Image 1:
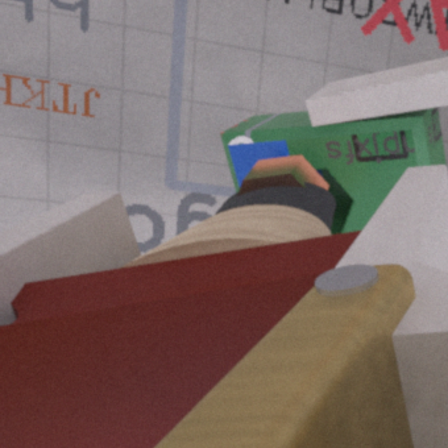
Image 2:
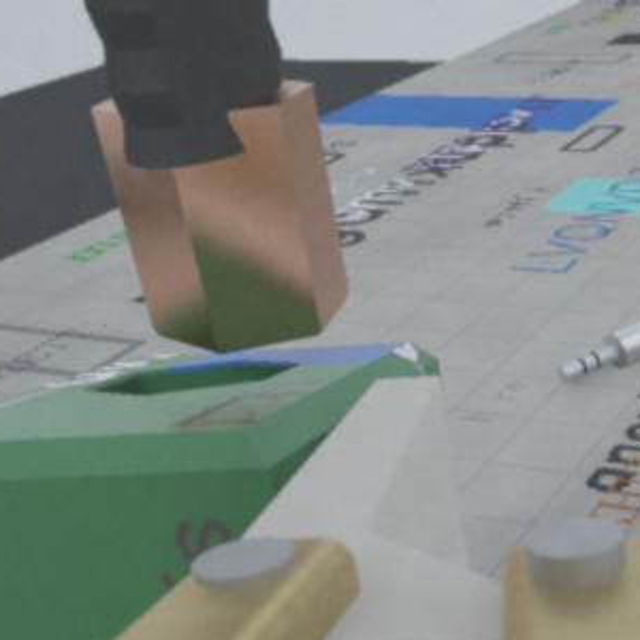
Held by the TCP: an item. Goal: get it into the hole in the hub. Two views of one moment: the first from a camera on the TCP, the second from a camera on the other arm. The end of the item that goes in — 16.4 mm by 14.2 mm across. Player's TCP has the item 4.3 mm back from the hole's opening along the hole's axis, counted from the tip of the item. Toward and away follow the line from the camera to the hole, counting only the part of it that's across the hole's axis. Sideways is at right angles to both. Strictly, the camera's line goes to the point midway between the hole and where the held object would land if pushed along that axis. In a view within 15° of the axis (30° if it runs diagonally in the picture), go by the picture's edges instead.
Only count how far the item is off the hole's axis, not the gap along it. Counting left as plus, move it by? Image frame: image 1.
-3.2 mm
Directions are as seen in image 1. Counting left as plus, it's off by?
3.2 mm
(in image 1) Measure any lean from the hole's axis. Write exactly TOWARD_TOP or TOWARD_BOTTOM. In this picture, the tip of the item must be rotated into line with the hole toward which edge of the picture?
TOWARD_TOP
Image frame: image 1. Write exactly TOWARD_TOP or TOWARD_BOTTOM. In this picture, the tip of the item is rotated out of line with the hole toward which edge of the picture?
TOWARD_BOTTOM
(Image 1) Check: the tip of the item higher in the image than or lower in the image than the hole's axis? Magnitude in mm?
Higher, 4.6 mm
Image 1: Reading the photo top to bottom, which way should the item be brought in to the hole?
Toward the bottom
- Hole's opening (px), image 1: (313, 204)
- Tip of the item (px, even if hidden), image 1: (288, 190)
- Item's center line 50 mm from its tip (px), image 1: (244, 275)
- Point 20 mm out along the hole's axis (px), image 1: (277, 240)
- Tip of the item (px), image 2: (256, 318)
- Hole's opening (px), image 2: (196, 376)
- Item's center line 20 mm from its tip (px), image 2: (200, 73)
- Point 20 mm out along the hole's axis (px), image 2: (151, 128)
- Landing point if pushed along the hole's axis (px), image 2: (264, 367)
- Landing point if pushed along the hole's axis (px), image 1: (295, 183)
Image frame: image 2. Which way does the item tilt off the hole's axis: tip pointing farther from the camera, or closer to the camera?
Farther
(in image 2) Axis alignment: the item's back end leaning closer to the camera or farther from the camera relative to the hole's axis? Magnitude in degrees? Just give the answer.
Closer, 14.5°
